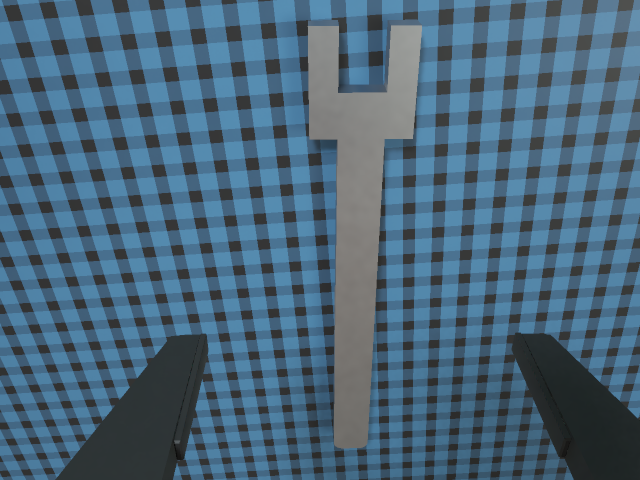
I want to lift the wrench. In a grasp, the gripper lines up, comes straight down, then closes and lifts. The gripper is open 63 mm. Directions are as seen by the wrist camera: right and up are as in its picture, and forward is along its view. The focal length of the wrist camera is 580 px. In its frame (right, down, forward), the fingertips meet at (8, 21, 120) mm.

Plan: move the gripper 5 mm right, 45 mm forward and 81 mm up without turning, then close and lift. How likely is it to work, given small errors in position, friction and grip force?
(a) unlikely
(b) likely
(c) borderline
c

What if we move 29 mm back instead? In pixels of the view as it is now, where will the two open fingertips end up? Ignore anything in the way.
(172, 373) and (573, 372)
